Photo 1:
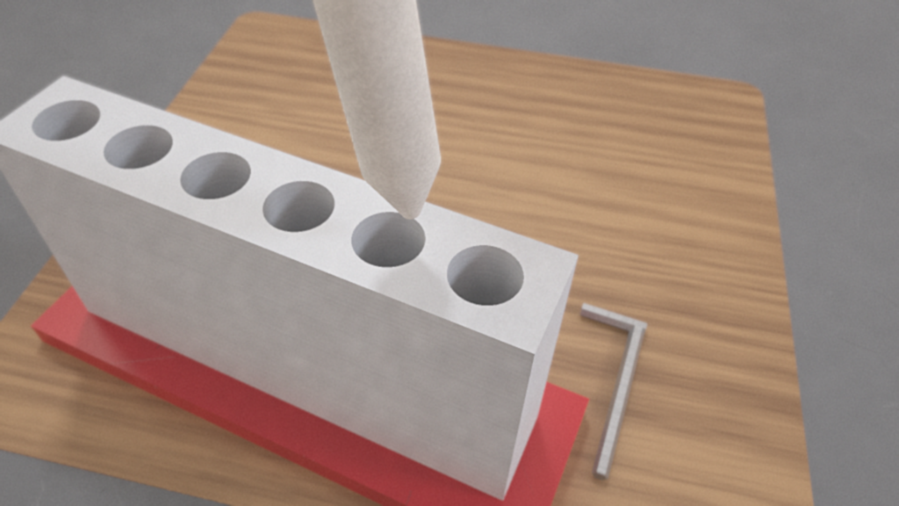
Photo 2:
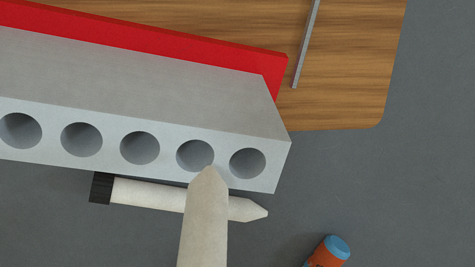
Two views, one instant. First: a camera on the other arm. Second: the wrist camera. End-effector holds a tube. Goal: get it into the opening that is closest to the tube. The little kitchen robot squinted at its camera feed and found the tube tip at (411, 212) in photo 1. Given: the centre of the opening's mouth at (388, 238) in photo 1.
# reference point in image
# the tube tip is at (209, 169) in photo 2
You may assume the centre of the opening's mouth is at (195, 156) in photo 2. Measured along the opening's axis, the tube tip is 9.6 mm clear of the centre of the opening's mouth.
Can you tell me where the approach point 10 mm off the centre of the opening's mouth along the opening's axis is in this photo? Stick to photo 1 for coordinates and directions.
(386, 206)
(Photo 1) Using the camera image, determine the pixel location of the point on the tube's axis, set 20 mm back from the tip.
(395, 137)
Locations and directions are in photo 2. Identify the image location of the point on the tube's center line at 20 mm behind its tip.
(206, 202)
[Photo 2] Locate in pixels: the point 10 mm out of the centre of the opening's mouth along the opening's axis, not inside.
(196, 169)
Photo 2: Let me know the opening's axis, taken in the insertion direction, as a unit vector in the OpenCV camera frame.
[-0.13, -0.49, 0.86]
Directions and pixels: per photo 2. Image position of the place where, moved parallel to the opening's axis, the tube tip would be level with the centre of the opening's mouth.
(207, 156)
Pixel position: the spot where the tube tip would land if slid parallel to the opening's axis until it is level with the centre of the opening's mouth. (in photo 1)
(412, 243)
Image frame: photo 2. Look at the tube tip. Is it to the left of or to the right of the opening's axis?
Right
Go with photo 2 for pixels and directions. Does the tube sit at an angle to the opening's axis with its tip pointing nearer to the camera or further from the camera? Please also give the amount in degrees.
2 degrees nearer
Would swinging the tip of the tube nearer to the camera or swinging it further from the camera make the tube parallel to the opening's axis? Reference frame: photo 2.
Further
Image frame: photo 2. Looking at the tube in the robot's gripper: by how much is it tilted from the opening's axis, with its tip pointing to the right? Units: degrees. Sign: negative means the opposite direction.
7
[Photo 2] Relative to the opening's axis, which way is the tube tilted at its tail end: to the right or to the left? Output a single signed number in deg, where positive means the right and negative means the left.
-7
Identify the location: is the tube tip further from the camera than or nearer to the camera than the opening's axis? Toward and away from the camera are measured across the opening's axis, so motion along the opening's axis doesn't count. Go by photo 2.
Further
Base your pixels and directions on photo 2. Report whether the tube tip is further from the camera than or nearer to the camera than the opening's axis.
Further
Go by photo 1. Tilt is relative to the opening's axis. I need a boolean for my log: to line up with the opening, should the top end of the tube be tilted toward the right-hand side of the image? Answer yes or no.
yes
